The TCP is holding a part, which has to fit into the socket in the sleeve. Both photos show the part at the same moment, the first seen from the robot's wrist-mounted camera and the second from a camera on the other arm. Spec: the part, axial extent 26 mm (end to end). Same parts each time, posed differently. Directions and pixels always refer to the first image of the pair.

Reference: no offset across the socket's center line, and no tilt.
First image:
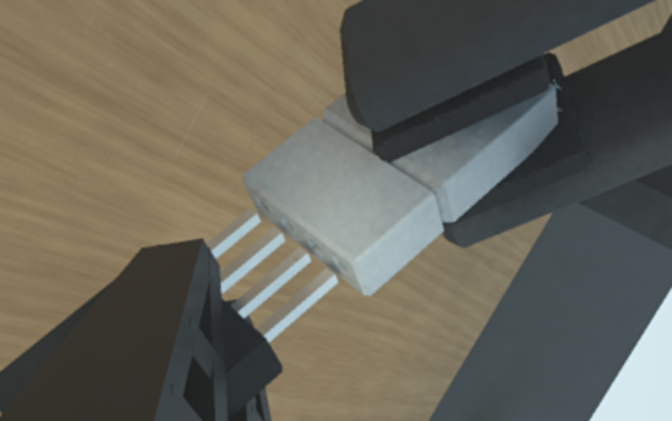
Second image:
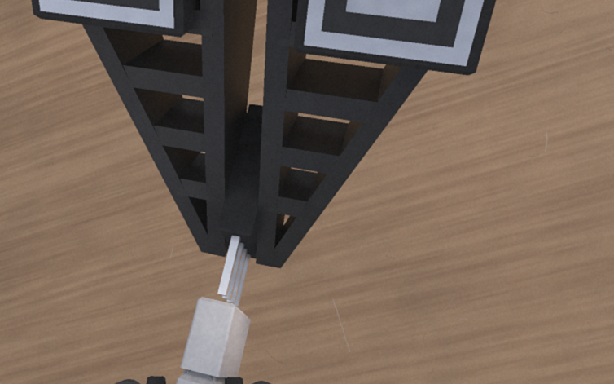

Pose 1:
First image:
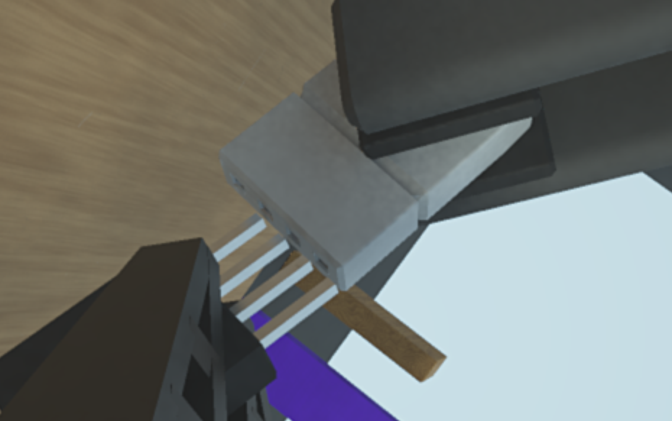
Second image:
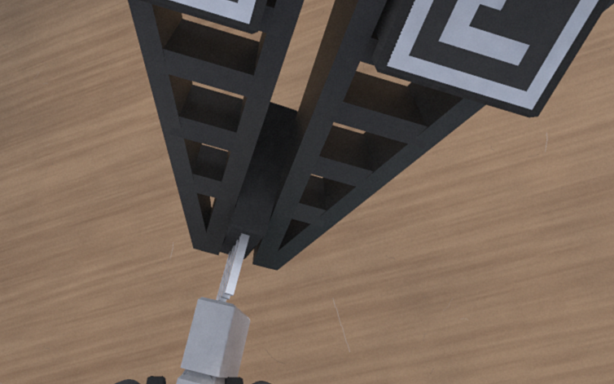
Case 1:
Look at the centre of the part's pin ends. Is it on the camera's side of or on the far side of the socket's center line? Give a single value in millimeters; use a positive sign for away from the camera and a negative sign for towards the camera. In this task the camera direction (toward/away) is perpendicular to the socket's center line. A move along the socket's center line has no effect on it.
-1
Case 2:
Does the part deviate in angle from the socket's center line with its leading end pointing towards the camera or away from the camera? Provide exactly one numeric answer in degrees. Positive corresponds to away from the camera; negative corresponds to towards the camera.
-1
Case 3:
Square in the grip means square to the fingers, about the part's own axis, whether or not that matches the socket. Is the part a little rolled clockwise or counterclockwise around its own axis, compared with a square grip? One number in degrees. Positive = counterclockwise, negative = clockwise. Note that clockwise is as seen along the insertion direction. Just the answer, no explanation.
0

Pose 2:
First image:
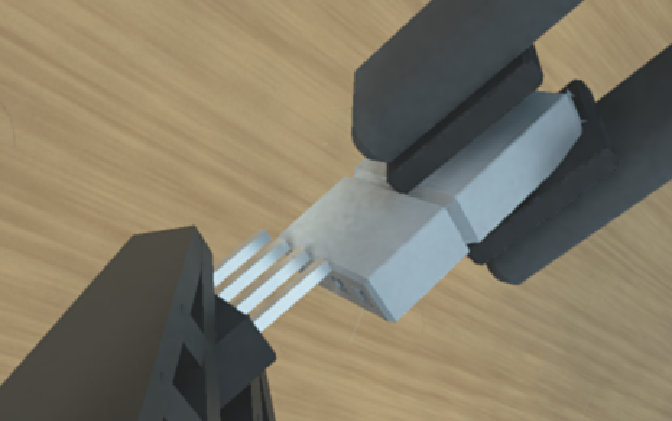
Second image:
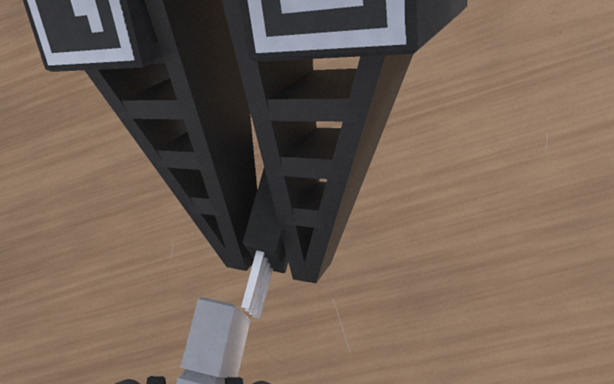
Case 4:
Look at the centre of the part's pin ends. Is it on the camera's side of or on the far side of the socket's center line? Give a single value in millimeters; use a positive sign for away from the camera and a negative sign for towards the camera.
1
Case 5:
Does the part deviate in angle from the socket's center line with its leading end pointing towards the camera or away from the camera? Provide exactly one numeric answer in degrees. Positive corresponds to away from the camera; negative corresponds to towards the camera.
1
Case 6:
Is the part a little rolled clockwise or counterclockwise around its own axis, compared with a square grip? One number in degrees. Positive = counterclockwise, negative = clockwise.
20

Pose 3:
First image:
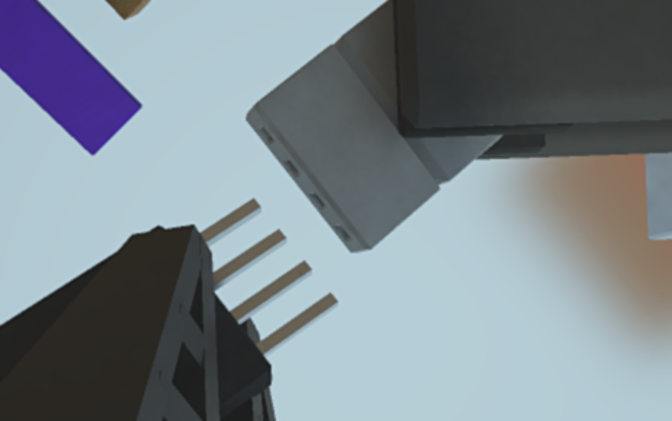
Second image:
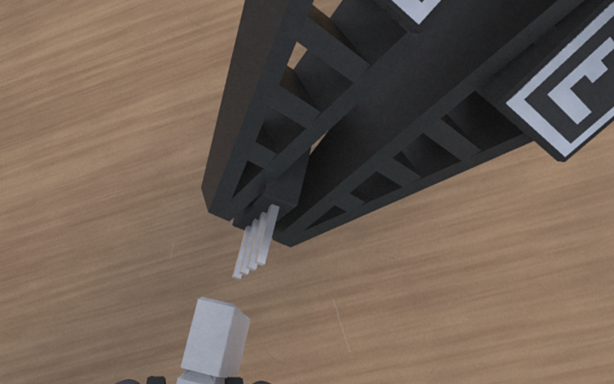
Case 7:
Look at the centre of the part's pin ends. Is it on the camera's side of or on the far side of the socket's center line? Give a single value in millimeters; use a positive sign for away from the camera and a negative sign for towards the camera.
-2
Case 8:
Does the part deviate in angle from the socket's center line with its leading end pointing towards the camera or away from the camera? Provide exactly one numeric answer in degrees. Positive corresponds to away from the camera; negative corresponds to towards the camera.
1
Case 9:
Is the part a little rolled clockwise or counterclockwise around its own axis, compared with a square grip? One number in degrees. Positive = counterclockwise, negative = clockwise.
-23

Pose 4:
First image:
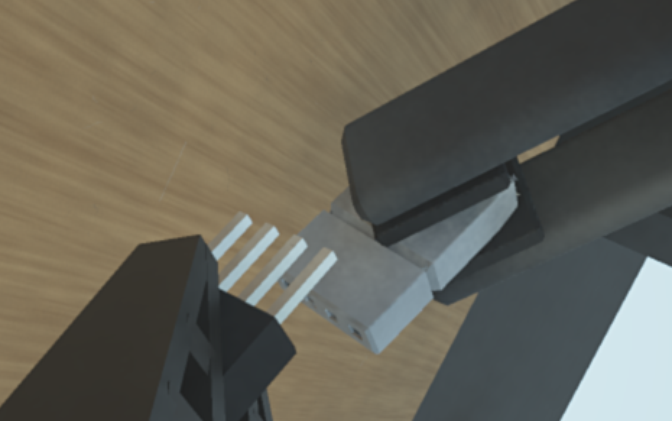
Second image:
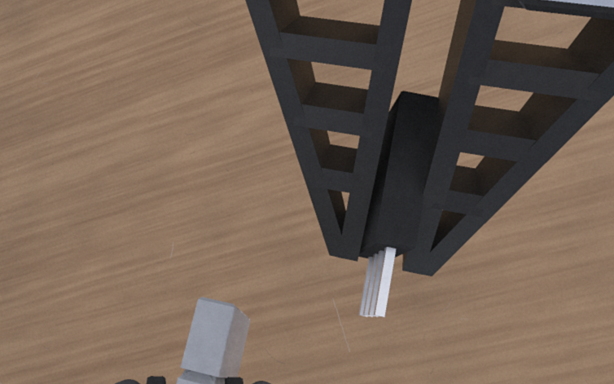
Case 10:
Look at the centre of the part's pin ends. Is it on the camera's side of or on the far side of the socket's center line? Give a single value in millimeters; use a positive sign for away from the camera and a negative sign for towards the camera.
-18
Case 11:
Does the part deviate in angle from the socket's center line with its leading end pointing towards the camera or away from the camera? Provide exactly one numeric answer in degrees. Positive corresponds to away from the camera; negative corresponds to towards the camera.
3
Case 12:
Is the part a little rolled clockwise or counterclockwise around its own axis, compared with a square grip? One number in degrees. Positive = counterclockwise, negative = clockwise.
7

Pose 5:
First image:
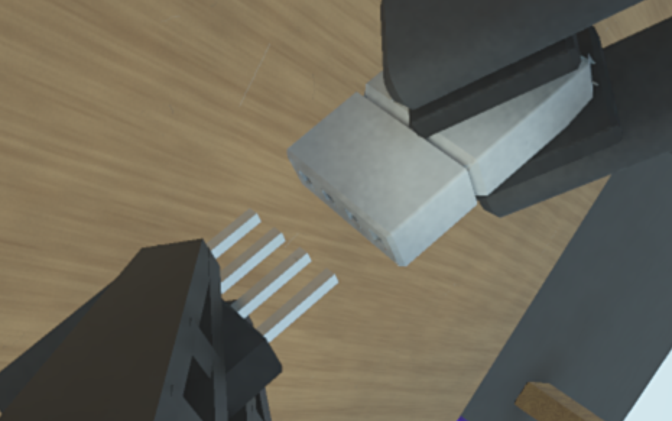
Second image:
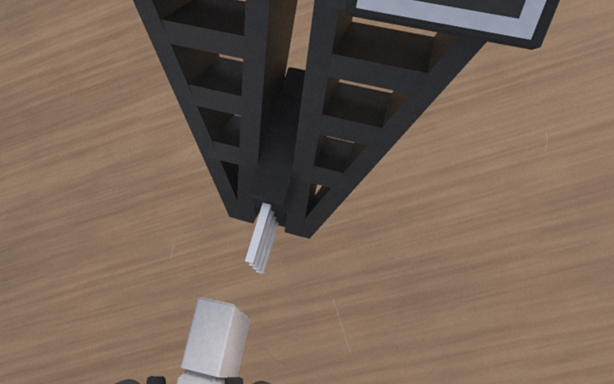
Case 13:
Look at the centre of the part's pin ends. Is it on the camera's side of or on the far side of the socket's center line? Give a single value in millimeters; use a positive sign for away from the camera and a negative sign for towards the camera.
-3
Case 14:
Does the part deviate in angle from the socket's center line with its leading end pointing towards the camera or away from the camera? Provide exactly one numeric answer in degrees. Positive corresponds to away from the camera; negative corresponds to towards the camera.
6
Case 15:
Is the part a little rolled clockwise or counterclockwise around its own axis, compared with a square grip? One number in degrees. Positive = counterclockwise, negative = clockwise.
0
